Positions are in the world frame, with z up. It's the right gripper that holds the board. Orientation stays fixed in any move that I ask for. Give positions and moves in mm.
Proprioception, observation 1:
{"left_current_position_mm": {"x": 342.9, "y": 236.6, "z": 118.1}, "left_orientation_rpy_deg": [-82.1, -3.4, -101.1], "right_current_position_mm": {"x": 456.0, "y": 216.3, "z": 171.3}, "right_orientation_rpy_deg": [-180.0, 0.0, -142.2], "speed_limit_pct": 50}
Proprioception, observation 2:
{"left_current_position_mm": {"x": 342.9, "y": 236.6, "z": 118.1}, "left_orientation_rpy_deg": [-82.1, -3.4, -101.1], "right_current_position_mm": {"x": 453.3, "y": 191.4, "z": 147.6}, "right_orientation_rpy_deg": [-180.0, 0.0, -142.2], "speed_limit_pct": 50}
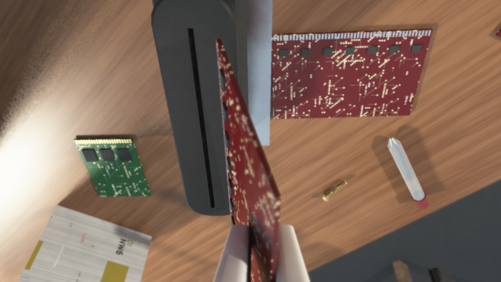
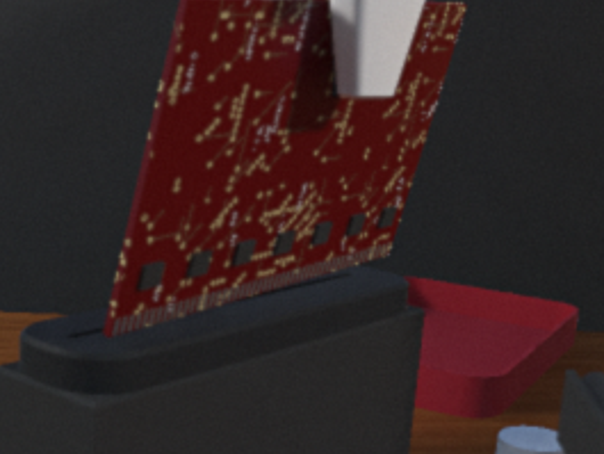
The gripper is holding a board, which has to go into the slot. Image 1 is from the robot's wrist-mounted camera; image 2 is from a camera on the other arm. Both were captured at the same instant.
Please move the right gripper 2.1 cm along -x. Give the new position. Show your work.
Now at {"x": 453.3, "y": 191.4, "z": 147.6}
Move by {"x": -21.0, "y": 0.0, "z": 0.0}
x: 453.3 - 21.0 = 432.3
y: 191.4 + 0.0 = 191.4
z: 147.6 + 0.0 = 147.6
Answer: {"x": 432.3, "y": 191.4, "z": 147.6}
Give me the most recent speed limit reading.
50%
